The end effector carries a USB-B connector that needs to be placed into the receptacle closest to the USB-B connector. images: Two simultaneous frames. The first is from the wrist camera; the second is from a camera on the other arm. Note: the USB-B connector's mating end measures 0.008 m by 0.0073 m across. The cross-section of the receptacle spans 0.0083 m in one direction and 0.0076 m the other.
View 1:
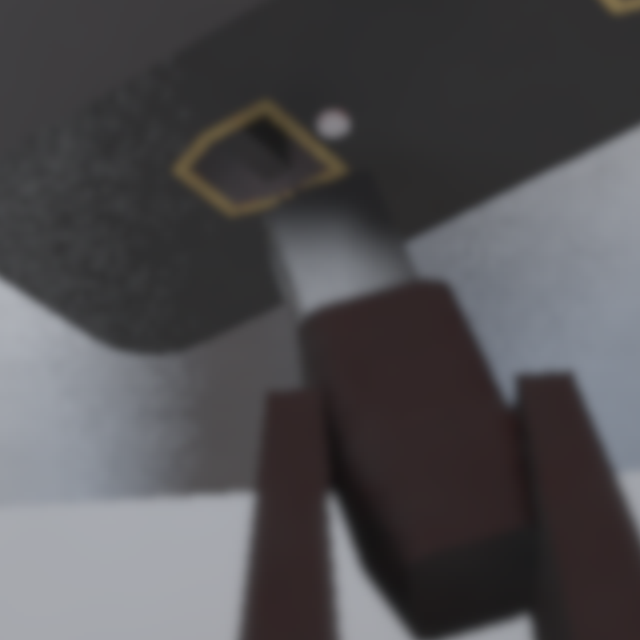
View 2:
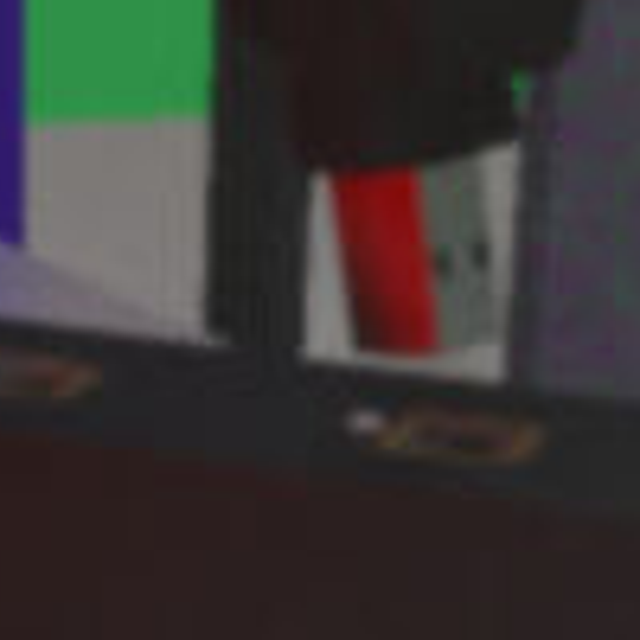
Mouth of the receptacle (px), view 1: (254, 164)
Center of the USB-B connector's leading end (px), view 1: (319, 220)
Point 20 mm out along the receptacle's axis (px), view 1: (289, 413)
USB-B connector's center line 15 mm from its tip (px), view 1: (390, 389)
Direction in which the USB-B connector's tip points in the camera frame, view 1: [-0.25, -0.63, 0.73]
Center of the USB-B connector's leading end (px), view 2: (434, 344)
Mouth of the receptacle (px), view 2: (463, 437)
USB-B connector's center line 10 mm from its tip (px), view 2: (413, 190)
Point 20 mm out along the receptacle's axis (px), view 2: (485, 125)
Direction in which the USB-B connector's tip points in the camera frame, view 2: [0.12, 0.93, 0.35]
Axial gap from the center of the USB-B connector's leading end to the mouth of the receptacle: 5.2 mm
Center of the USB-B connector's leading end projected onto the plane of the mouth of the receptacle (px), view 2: (429, 423)
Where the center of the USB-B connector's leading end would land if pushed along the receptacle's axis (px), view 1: (309, 161)

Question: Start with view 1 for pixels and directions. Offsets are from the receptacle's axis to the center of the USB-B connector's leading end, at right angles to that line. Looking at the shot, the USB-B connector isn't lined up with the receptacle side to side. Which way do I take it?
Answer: Left

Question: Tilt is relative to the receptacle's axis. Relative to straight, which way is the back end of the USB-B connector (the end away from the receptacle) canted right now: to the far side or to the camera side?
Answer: Camera side

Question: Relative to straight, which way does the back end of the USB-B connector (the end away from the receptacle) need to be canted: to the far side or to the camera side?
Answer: Far side

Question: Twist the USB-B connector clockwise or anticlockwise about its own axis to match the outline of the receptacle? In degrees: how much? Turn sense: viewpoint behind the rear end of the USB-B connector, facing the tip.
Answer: Anticlockwise, 32°

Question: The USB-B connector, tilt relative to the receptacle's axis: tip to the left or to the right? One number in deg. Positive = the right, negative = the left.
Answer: -10

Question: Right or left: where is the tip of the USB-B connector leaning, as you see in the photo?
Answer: left

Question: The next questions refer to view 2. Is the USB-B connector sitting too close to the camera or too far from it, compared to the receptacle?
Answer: Too far

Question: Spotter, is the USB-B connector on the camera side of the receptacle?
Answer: No
